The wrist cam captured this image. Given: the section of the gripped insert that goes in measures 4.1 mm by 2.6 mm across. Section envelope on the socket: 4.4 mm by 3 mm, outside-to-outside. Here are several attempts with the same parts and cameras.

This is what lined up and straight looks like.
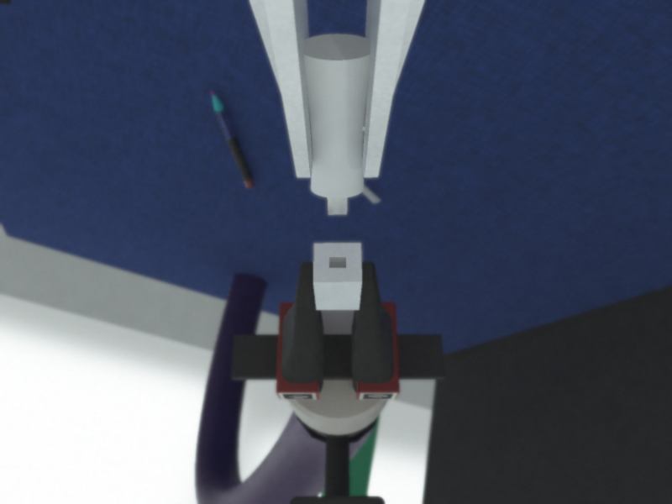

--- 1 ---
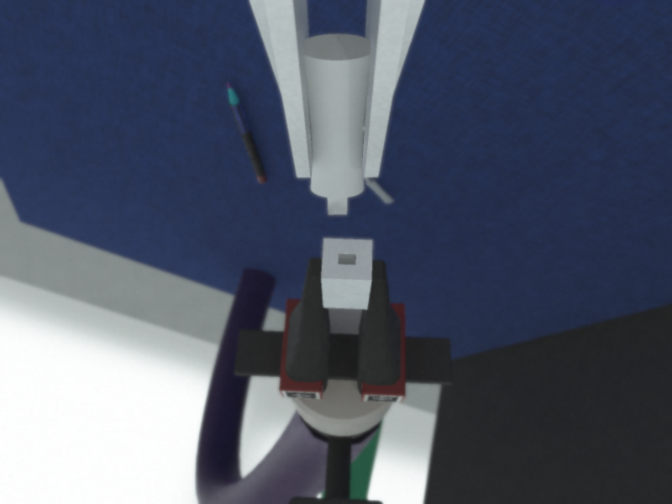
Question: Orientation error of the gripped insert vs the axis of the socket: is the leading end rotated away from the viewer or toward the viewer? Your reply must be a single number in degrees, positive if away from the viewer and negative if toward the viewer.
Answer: 0
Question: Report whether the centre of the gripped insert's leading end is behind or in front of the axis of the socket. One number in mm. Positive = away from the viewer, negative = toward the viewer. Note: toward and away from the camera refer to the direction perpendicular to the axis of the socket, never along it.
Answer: +1.0
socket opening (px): (347, 258)
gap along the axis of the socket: 23.8 mm

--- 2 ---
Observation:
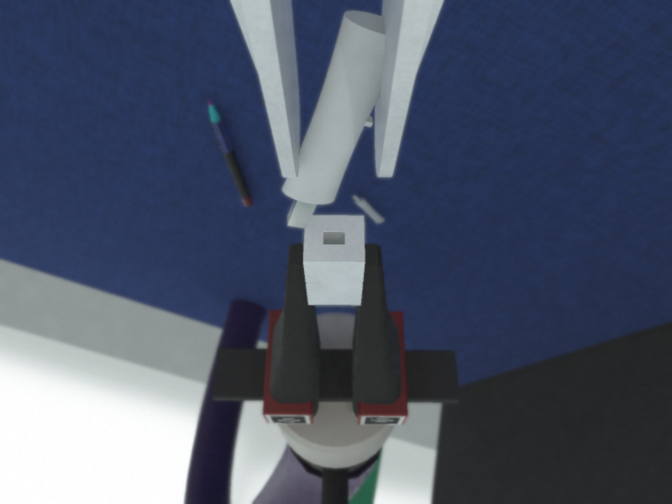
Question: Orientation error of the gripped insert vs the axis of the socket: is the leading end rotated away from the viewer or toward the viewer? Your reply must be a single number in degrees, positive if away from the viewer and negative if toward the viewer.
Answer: -8
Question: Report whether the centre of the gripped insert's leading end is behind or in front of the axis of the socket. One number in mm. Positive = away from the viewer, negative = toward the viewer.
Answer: +3.3
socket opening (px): (334, 237)
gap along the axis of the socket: 1.6 mm

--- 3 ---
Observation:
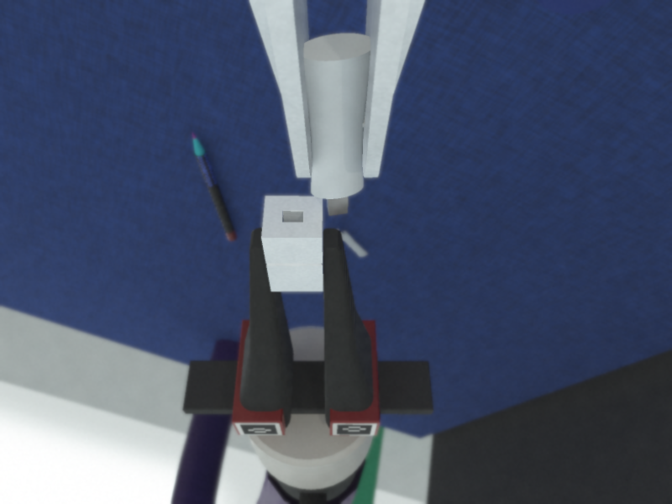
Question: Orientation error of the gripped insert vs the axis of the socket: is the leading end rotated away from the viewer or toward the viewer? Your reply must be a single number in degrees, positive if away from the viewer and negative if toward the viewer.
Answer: +9
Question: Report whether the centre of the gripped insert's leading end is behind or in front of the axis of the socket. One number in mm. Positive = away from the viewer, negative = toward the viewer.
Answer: +1.1
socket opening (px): (292, 216)
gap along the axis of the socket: 0.4 mm
